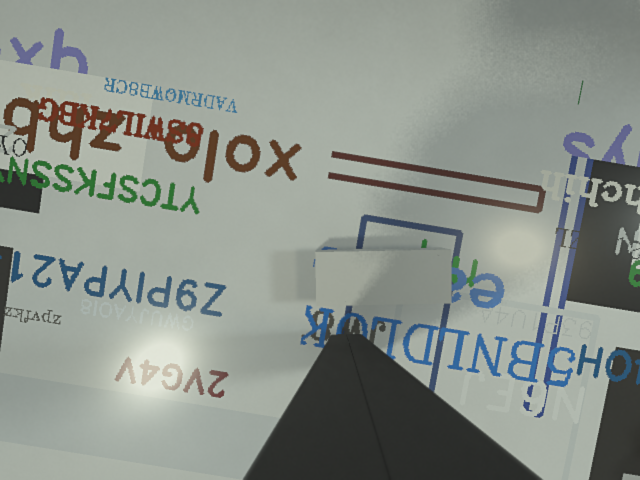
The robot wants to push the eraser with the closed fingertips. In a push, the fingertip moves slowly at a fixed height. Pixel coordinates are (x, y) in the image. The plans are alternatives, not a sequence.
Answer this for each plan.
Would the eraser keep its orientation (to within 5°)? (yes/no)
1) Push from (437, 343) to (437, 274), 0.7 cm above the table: no
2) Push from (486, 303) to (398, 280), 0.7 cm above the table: yes
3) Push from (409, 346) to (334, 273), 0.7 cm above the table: no
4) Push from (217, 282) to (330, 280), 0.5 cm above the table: yes
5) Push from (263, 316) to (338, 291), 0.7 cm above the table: yes
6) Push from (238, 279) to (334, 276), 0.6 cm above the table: yes
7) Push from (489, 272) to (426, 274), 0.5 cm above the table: yes
